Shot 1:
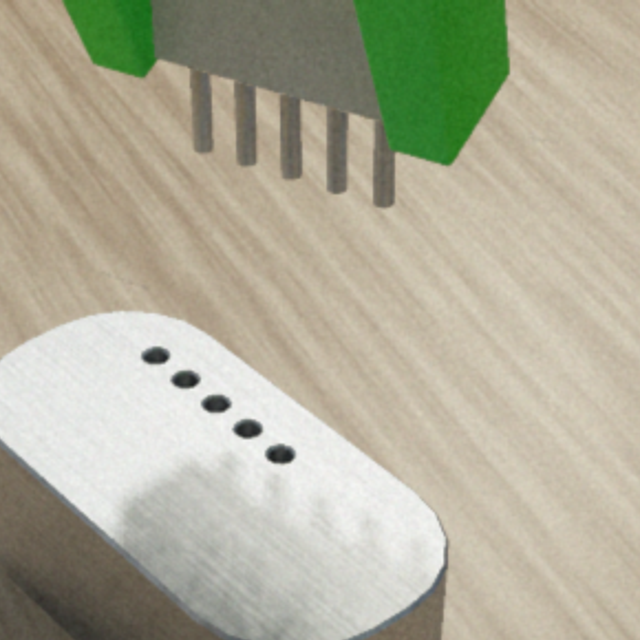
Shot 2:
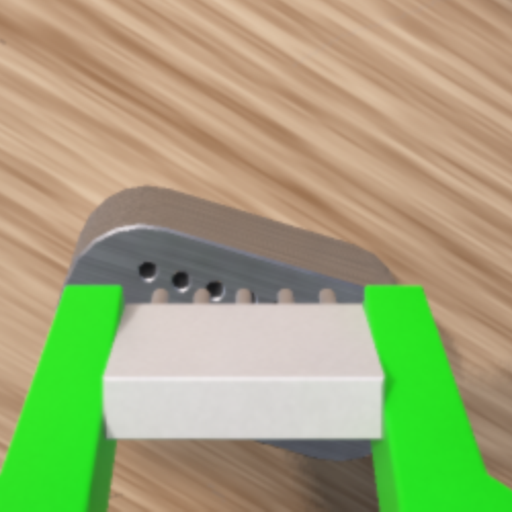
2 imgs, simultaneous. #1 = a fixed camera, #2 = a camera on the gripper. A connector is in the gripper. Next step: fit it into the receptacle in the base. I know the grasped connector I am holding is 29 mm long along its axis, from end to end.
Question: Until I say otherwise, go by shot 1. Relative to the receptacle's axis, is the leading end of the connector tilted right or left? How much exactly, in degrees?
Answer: right, 1 degree
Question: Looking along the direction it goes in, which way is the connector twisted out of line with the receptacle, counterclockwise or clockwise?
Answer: It's twisted 18° counterclockwise out of line.
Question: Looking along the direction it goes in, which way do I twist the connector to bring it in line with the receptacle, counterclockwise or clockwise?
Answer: Twist it 18° clockwise.
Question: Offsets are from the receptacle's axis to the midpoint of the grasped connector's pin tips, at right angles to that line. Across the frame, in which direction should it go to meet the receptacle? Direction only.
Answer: left
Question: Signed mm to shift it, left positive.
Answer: 7.5 mm
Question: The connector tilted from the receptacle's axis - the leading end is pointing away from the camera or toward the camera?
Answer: toward
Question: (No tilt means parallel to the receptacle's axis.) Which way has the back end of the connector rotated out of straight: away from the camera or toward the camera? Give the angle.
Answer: Away from the camera, 3°
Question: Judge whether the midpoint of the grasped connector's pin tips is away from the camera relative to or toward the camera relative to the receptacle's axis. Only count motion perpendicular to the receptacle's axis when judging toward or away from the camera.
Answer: away
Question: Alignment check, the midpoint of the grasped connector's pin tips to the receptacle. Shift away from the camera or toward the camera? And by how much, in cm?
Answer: toward, 0.57 cm
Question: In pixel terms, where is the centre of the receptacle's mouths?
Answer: x=216, y=403
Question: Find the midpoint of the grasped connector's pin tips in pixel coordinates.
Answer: x=291, y=175
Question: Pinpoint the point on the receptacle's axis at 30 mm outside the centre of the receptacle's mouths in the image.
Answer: x=211, y=151
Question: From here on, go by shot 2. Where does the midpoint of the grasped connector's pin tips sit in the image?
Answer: x=243, y=296
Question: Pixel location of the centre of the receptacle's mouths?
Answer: x=214, y=290
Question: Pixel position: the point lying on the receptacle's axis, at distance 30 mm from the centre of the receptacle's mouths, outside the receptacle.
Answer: x=219, y=392
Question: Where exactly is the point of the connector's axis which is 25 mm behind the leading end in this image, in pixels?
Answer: x=243, y=389
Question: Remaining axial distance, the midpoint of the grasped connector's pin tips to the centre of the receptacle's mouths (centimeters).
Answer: 2.36 cm
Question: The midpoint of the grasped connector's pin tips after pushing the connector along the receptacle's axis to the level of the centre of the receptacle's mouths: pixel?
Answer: x=236, y=231
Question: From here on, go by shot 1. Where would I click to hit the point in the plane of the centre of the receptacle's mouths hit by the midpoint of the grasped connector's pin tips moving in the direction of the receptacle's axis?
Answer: x=289, y=368
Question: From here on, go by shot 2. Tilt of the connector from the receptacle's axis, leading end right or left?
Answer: right
